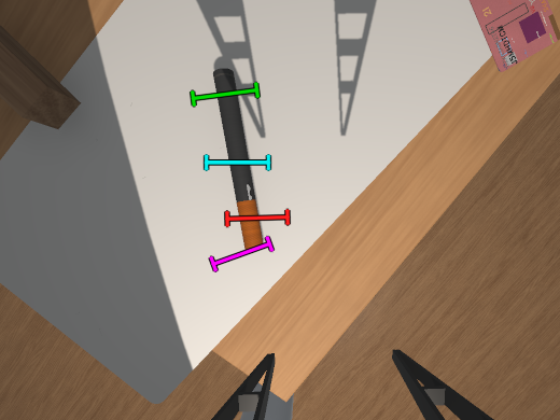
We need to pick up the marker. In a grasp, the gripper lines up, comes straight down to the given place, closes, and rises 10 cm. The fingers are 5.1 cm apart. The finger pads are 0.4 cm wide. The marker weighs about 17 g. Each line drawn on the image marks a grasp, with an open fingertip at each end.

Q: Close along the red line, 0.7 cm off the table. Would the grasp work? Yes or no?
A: Yes
